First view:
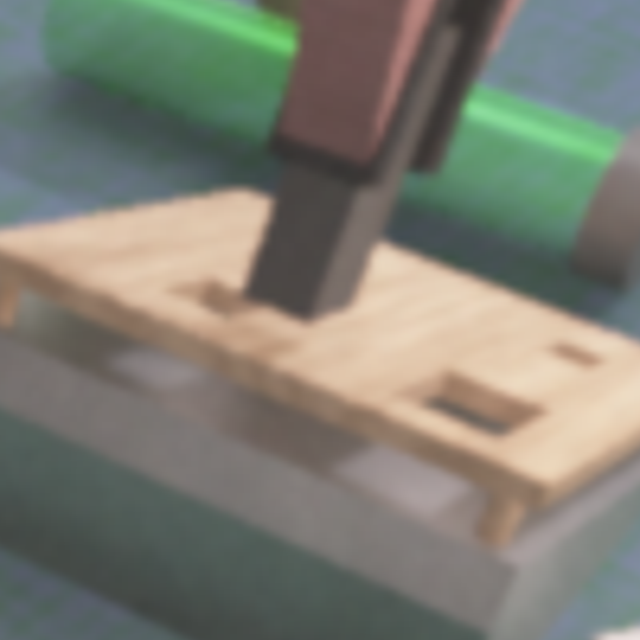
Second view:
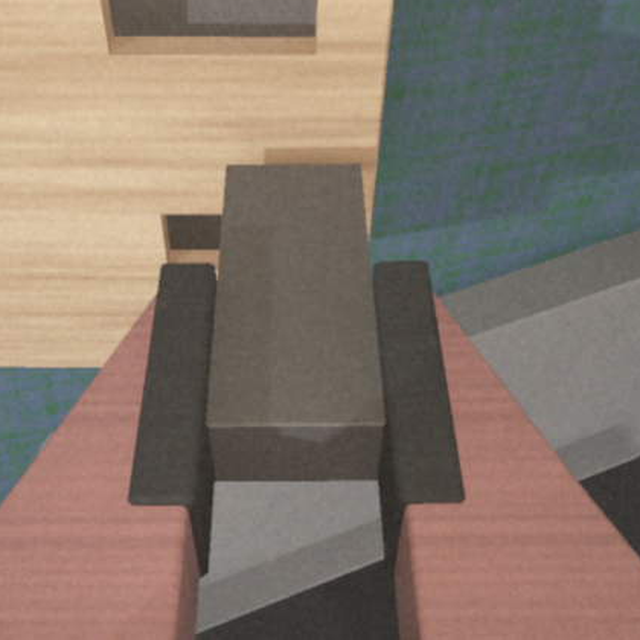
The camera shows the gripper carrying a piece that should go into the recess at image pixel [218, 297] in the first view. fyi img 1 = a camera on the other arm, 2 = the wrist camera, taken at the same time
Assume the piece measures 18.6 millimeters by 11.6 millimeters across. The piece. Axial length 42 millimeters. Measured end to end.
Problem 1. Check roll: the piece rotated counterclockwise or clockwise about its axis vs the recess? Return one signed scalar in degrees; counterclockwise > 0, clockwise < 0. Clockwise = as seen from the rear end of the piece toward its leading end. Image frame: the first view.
1
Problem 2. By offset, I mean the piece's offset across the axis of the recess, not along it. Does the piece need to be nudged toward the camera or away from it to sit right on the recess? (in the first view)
Away from it
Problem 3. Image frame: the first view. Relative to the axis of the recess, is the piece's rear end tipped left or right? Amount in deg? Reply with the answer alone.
0 deg
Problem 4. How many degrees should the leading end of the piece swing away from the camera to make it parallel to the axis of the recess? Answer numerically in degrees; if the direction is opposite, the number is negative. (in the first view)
0
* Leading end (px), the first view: (295, 304)
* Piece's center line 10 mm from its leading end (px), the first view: (319, 240)
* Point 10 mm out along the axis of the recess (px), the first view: (240, 236)
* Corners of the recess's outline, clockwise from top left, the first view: (158, 289), (209, 276), (277, 304), (228, 318)
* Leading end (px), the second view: (293, 194)
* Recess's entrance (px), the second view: (225, 242)
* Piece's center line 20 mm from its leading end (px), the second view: (294, 300)
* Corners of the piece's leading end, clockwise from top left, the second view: (226, 163), (360, 162), (357, 222), (231, 223)
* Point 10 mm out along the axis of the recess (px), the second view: (221, 289)
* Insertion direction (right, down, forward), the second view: [0.00, -0.70, 0.72]
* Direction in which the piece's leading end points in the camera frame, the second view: [0.00, -0.70, 0.72]
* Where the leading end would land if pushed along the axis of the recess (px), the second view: (293, 166)
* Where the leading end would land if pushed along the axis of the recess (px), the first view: (281, 343)
